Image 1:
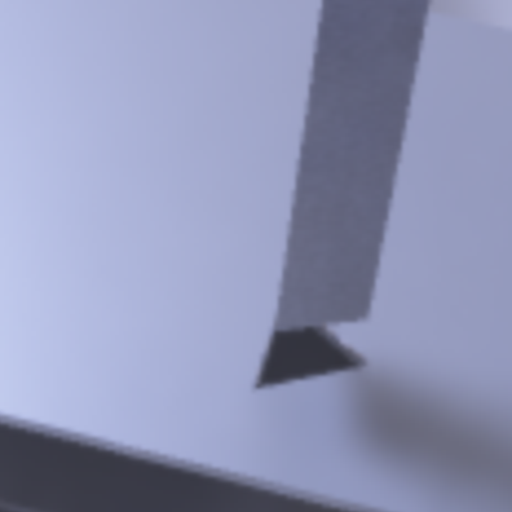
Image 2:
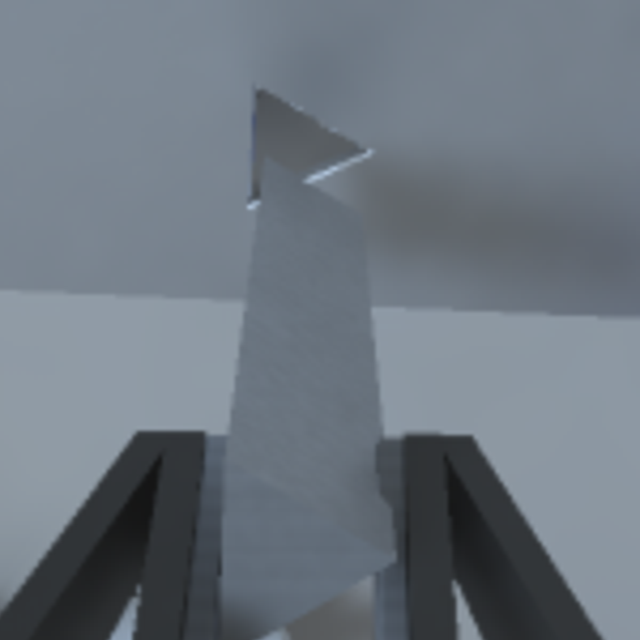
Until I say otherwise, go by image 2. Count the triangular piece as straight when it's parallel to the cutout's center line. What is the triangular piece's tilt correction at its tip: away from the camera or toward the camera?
The tip needs 18° toward the camera.
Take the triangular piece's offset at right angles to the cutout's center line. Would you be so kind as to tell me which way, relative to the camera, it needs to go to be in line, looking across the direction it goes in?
Toward the camera
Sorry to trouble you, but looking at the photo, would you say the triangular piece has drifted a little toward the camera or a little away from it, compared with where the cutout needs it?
away
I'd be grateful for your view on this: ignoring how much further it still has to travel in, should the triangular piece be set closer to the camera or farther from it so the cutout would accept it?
closer
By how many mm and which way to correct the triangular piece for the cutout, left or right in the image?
0.6 mm left
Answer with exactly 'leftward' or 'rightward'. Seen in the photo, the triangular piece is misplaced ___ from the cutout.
rightward
